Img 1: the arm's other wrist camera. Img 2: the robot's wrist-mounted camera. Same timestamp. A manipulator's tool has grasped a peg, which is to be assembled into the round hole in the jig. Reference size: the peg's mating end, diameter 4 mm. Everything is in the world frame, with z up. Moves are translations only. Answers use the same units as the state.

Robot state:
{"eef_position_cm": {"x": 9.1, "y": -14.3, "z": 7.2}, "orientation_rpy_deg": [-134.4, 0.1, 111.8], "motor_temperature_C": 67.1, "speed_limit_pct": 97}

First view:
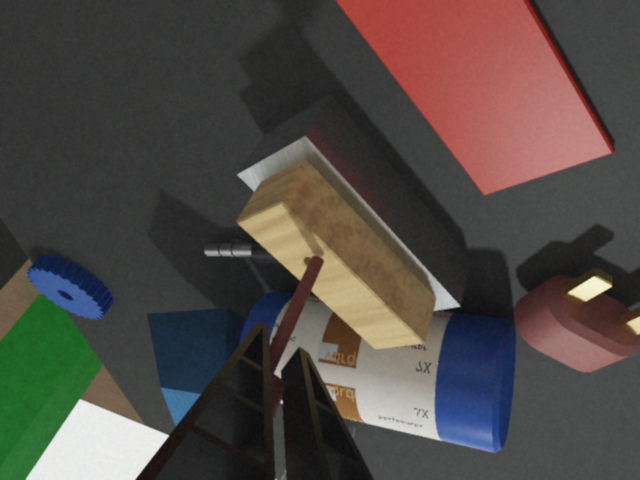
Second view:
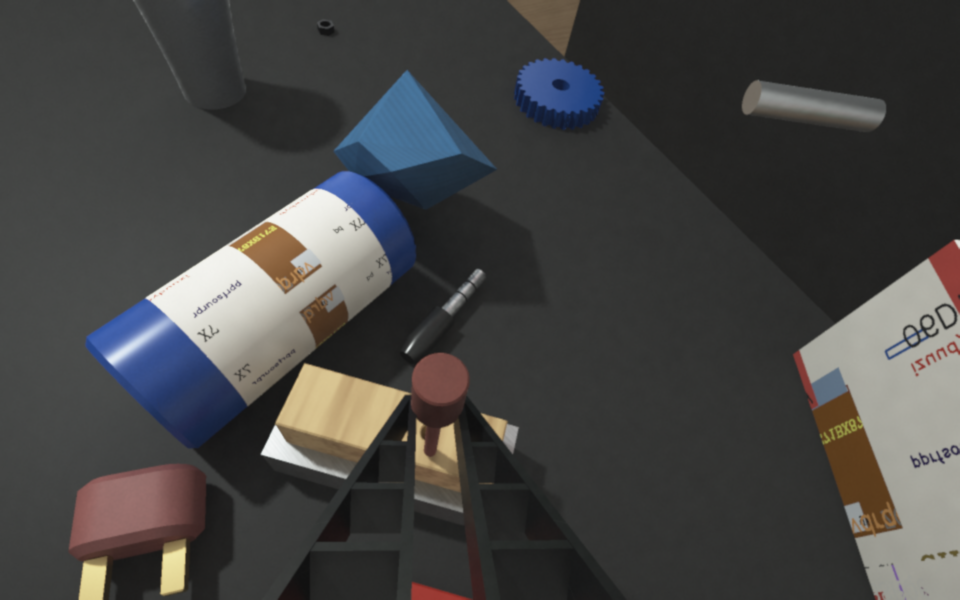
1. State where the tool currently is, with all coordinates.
{"x": 9.1, "y": -14.3, "z": 7.2}
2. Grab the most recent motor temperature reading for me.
67.1 C
